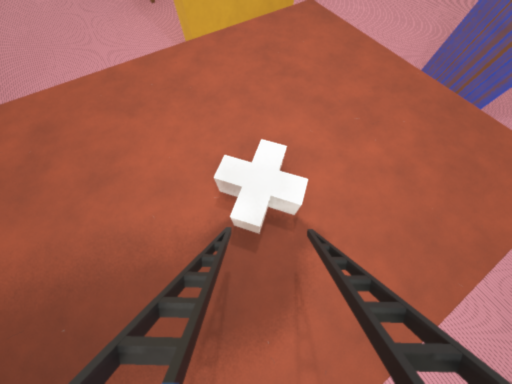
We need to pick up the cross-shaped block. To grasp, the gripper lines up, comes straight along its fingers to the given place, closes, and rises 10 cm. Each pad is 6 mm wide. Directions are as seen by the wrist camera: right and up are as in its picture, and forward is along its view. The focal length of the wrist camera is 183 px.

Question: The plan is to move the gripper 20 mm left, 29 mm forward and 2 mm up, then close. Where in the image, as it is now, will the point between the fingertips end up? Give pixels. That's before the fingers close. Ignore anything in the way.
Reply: [246, 222]

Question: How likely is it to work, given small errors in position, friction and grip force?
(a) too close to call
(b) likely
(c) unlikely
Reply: c
